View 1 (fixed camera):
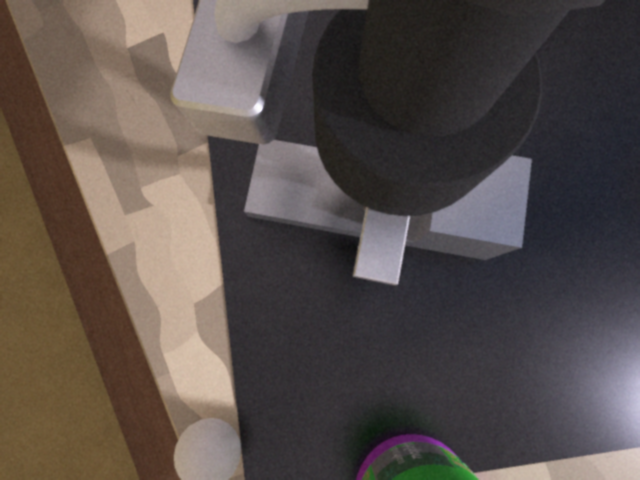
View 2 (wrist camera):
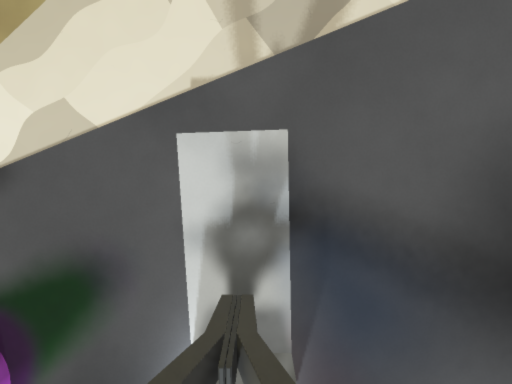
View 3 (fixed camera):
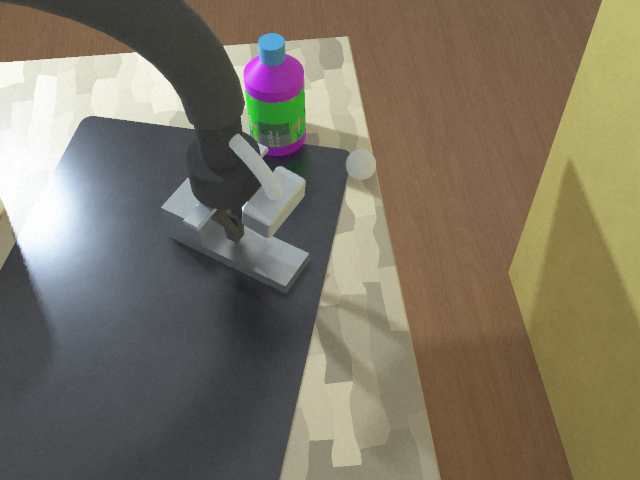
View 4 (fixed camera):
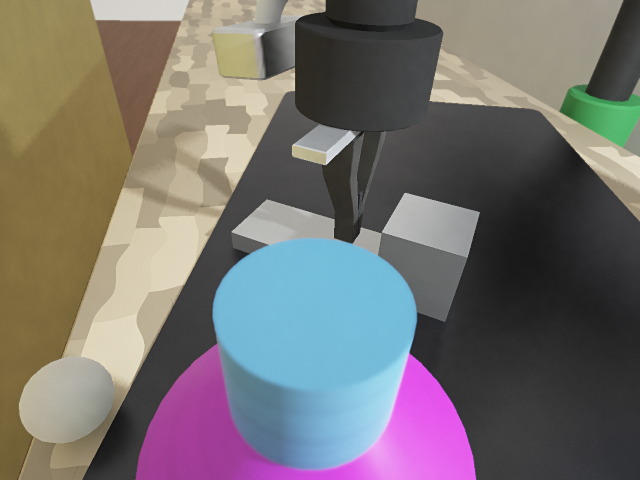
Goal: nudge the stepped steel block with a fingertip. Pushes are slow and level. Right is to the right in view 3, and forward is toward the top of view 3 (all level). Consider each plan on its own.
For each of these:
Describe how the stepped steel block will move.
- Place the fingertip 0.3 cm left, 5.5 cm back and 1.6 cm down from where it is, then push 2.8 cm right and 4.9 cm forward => It slides, and turns counterclockwise by about 30° (seen from above).
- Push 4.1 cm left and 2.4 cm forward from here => It slides along with almost no turn.
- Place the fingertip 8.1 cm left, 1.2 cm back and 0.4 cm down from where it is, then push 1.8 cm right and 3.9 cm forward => It slides, and turns clockwise by about 20° (seen from above).
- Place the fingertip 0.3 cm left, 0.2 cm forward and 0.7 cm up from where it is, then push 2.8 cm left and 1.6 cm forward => It slides along with almost no turn.
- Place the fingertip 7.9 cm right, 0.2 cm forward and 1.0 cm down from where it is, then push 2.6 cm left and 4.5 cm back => It slides, and turns clockwise by about 20° (seen from above).
